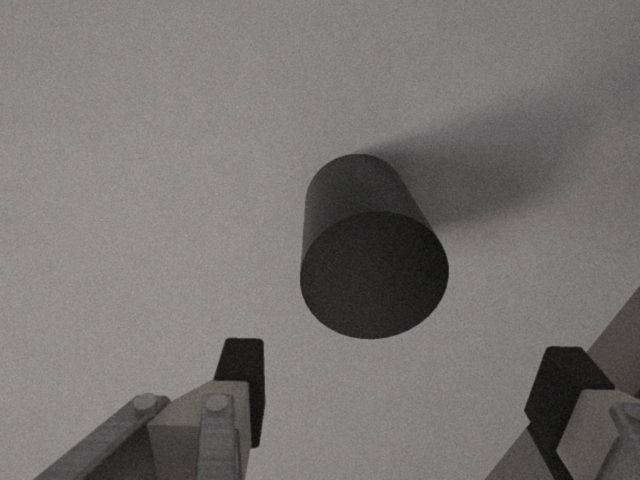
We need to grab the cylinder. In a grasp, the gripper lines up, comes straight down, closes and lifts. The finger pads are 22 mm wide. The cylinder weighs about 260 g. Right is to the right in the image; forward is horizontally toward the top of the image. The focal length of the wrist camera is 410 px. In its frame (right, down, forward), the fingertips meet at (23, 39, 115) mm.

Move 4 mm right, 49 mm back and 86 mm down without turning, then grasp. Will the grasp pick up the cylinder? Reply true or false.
false

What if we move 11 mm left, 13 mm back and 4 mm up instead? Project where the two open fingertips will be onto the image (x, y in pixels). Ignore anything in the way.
(227, 418) and (492, 424)

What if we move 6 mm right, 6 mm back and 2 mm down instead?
(287, 384) and (546, 390)
